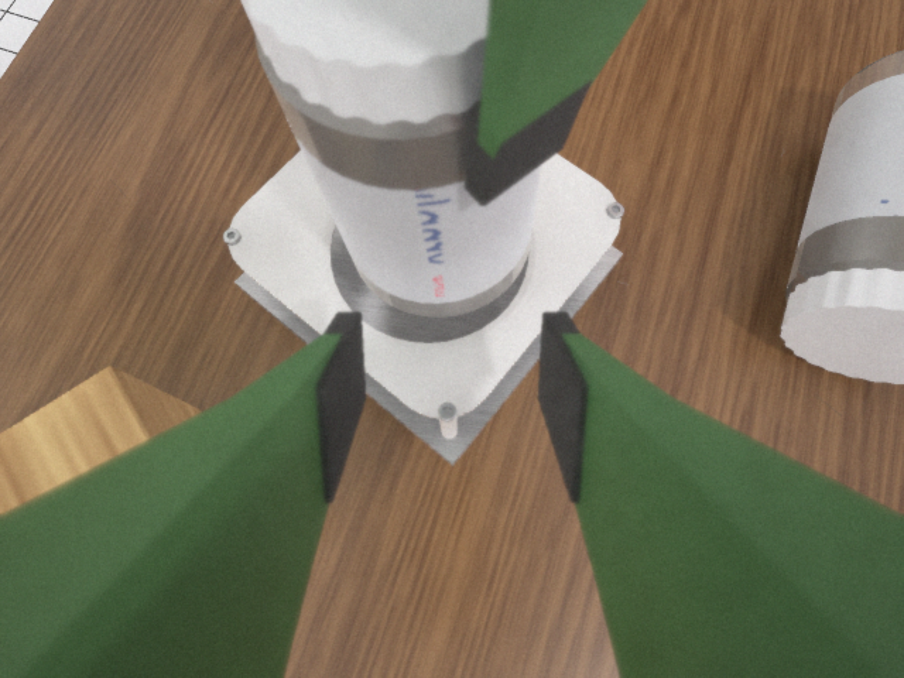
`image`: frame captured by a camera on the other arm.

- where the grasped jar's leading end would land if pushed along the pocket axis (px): (440, 239)
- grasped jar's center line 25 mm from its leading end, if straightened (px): (437, 190)
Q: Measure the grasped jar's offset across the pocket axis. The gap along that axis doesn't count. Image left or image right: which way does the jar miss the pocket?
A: Image right
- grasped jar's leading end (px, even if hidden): (440, 236)
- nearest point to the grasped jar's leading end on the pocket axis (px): (428, 244)
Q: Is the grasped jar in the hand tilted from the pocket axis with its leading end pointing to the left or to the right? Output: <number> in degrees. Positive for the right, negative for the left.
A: 2
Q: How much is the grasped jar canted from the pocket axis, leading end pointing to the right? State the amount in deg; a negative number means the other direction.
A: 2
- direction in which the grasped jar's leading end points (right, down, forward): [0.06, 0.32, 0.94]
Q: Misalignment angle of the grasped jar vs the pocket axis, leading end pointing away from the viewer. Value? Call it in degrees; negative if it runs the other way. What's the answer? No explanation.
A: -1
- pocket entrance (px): (429, 247)
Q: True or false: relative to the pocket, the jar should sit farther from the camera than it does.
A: False
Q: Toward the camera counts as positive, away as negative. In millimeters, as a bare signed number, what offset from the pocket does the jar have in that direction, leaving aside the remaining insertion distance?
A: -2.2
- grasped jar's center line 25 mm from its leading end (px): (433, 189)
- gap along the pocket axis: 2.0 mm
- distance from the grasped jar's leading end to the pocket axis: 4.3 mm
